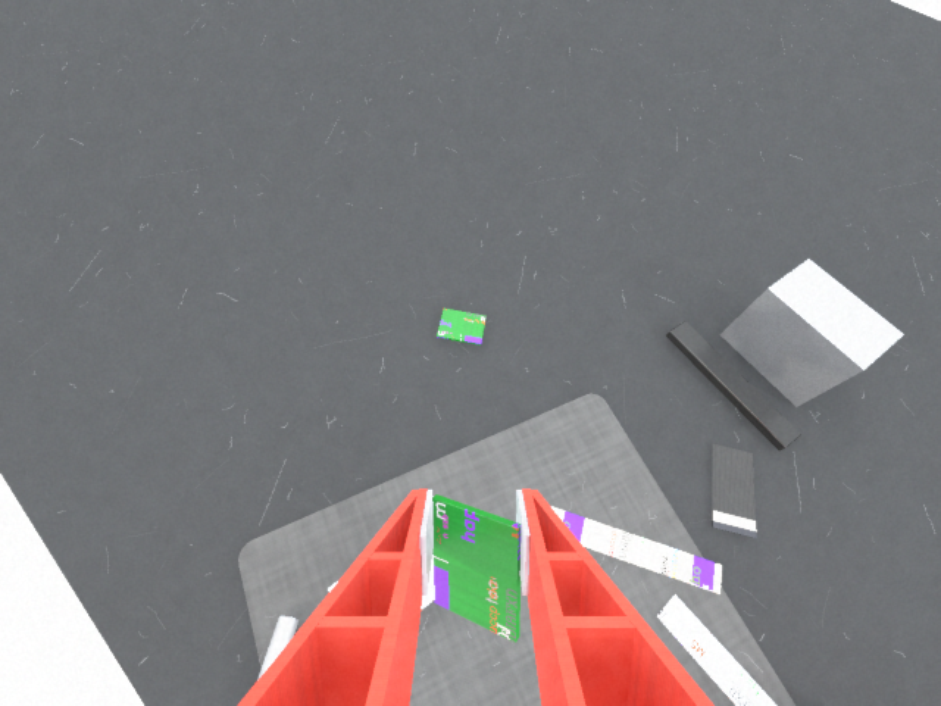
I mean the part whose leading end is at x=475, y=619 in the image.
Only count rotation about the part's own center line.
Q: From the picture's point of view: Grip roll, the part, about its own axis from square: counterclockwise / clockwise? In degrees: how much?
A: 31 degrees clockwise
